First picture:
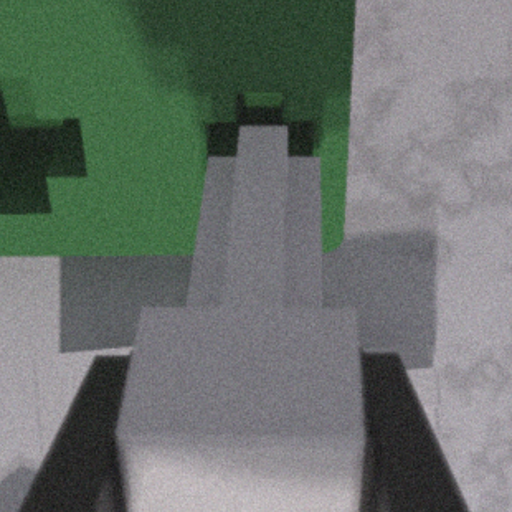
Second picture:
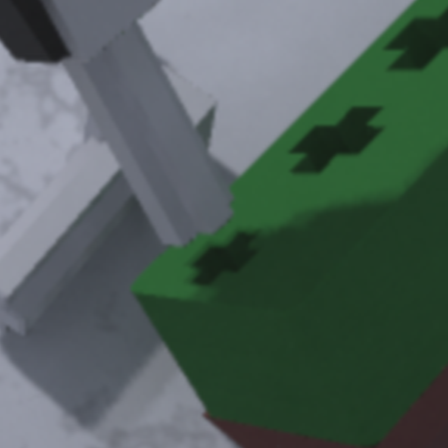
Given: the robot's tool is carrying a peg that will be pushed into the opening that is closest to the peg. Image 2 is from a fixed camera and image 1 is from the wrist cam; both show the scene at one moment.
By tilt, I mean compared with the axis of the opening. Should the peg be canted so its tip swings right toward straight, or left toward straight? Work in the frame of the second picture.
Right

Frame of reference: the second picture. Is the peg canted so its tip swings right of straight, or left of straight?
Left

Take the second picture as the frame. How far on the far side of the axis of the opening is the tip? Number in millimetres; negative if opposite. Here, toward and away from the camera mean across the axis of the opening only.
-0.5

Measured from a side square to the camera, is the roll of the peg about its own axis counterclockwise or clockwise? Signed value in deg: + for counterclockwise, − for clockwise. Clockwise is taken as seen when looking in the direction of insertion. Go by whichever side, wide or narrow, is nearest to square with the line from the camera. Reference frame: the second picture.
31
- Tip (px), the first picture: (264, 175)
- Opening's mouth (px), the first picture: (259, 145)
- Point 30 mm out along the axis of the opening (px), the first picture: (259, 230)
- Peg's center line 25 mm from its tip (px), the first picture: (259, 248)
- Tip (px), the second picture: (200, 224)
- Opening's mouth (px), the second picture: (223, 255)
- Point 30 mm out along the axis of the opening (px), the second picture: (167, 164)
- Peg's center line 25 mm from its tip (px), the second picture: (157, 146)
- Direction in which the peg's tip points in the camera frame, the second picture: [0.47, 0.84, 0.26]
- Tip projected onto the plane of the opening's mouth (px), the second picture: (221, 257)
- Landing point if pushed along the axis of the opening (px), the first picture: (264, 145)
